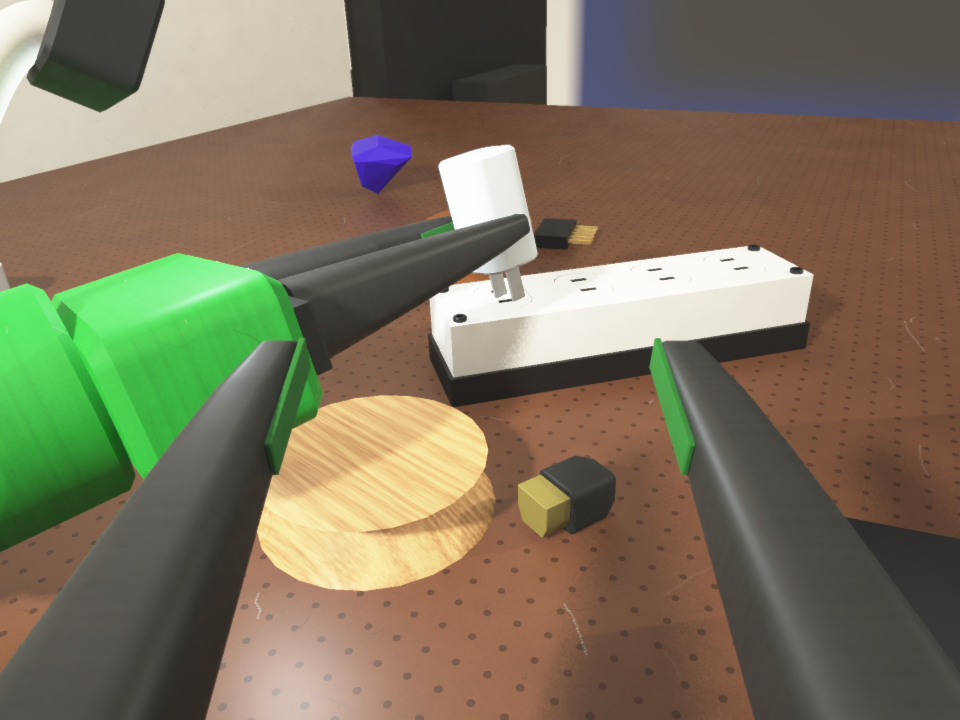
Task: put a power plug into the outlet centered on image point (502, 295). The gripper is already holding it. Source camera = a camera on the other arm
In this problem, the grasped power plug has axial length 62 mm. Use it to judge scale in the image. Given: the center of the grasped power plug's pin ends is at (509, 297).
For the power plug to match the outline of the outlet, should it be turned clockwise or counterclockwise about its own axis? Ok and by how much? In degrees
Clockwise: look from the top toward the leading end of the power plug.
22° clockwise
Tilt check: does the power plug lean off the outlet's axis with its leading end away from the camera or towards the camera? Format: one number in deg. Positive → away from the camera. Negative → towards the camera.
-5
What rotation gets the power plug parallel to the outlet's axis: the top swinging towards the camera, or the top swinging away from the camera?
towards
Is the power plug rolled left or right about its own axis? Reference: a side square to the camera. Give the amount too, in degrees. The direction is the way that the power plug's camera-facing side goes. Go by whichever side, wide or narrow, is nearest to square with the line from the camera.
34° right
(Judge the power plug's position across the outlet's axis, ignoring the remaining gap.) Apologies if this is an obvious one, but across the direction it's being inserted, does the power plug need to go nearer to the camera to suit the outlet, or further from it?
further
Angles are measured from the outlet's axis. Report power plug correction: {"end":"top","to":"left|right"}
{"end":"top","to":"right"}
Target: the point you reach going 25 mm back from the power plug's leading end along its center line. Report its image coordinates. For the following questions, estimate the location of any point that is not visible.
(496, 242)
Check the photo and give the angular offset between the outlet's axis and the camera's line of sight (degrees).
67
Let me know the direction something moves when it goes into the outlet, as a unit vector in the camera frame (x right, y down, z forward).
[0.03, 0.89, 0.46]
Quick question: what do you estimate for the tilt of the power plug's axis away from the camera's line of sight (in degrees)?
73
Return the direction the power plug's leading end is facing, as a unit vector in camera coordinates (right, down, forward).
[0.24, 0.90, 0.36]
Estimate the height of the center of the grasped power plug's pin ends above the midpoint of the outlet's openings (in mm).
8
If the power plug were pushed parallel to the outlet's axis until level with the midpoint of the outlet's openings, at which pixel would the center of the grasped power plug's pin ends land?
(510, 313)
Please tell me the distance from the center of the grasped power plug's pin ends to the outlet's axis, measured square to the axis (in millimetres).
21
